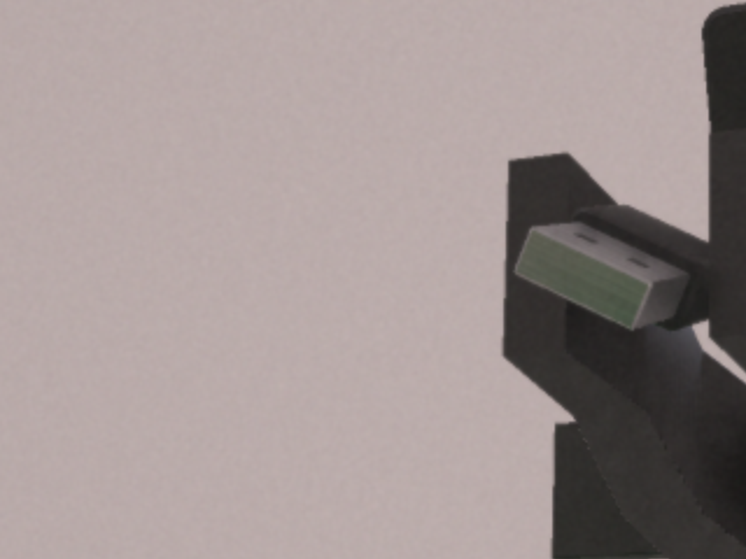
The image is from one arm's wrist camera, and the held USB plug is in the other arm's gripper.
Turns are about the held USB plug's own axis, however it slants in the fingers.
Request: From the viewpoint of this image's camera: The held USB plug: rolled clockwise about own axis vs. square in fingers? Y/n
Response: Yes
